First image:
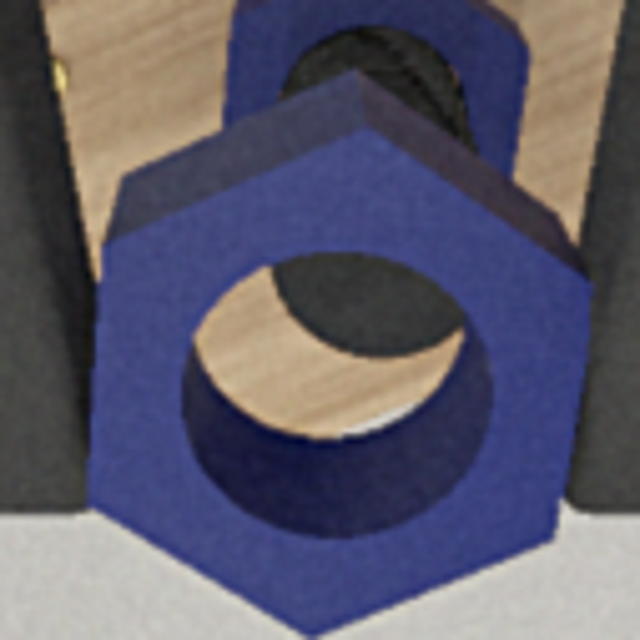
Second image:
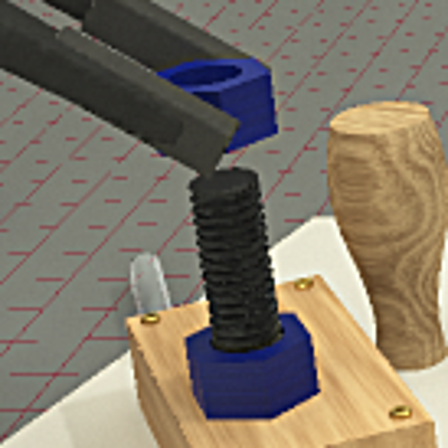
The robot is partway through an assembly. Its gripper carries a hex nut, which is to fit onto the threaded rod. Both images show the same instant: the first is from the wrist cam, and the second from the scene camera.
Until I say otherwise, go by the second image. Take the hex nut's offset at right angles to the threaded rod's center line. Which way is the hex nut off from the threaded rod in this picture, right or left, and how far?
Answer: Left, 0.9 mm
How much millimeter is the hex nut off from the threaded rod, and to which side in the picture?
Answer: 0.9 mm to the left
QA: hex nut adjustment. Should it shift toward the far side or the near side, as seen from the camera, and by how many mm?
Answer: Far side, 3.5 mm
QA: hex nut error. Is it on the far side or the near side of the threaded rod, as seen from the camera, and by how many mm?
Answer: Near side, 3.5 mm
